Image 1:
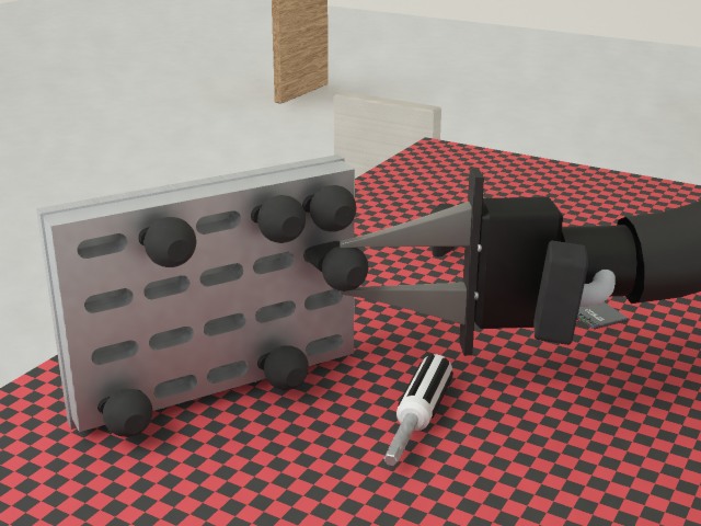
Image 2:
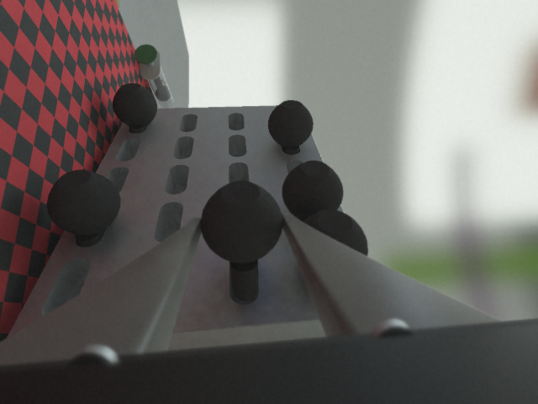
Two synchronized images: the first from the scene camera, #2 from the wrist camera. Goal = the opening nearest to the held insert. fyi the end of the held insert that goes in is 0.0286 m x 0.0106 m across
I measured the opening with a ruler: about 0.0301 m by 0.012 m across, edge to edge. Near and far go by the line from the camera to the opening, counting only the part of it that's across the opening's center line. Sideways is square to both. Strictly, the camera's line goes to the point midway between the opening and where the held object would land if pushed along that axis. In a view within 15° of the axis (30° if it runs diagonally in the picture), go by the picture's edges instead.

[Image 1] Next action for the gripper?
It's lined up and straight, so guide it straight in.
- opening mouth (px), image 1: (323, 251)
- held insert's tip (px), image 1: (323, 251)
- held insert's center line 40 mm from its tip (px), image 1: (352, 273)
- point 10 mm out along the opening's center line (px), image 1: (330, 257)
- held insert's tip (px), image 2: (244, 273)
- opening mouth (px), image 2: (243, 274)
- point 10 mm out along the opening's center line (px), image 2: (242, 259)
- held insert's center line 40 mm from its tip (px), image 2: (241, 202)
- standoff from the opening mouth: 0 mm
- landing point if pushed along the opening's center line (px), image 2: (244, 273)
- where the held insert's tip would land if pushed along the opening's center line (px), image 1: (323, 250)
